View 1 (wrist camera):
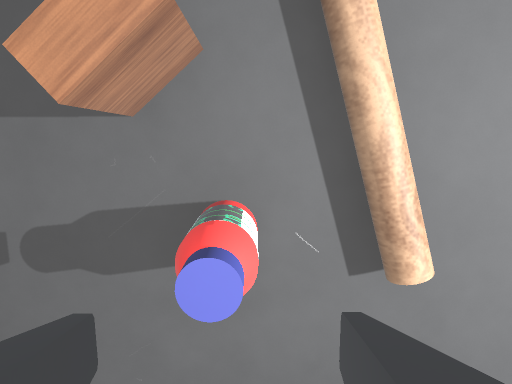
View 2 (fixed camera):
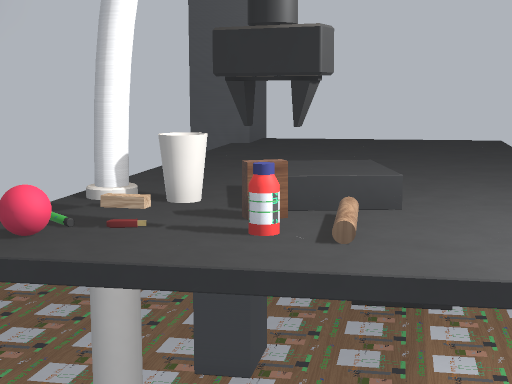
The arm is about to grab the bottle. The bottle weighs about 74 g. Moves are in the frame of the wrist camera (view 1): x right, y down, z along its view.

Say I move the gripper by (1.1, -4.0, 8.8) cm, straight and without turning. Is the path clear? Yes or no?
Yes
